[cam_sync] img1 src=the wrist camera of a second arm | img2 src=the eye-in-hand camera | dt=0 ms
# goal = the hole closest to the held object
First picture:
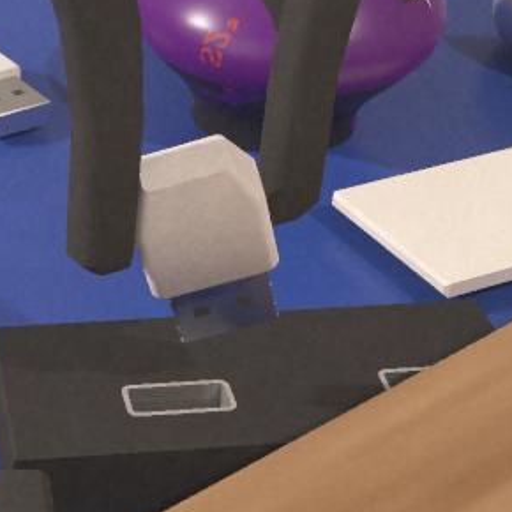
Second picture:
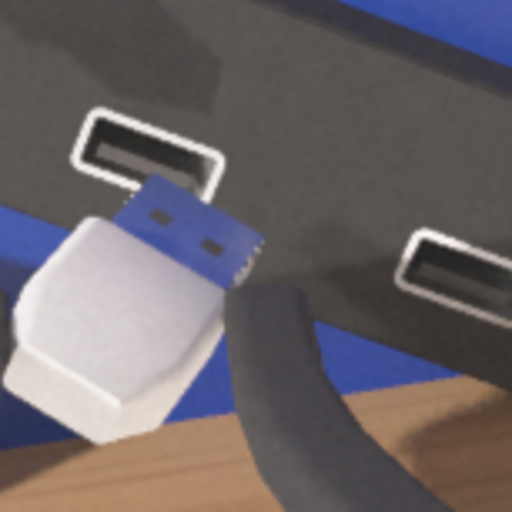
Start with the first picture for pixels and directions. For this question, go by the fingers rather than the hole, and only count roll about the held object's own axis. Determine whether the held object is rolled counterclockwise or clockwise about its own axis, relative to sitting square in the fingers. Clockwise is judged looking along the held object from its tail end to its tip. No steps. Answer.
Clockwise
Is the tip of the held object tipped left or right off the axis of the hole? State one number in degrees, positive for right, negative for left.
12.8
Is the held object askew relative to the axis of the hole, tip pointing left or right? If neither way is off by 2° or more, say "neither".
Right
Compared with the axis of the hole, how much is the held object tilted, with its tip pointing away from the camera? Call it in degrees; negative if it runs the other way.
23.0
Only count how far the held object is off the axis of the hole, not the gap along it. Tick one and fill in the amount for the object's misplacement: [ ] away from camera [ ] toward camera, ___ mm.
Away from camera, 1 mm
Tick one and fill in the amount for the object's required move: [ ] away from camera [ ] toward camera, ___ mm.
Toward camera, 1 mm
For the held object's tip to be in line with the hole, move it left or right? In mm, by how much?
Left, 5 mm
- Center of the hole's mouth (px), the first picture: (178, 397)
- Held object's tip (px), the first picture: (226, 317)
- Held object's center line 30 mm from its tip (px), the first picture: (183, 163)
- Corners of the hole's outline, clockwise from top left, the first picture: (126, 389), (222, 383), (231, 406), (133, 413)
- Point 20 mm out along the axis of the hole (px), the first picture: (192, 264)
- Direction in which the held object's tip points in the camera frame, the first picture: [0.28, 0.51, 0.81]
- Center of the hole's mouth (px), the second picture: (148, 160)
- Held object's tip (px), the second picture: (201, 221)
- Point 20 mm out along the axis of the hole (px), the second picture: (152, 231)
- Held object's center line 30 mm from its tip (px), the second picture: (62, 394)
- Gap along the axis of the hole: 12 mm
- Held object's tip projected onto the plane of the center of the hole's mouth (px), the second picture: (196, 178)
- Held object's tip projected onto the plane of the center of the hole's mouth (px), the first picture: (217, 395)
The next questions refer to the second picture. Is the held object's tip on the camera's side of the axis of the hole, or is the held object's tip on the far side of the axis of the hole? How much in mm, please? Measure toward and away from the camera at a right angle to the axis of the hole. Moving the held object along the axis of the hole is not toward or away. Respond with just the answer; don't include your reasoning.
Far side, 2 mm
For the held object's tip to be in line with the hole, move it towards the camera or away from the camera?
Towards
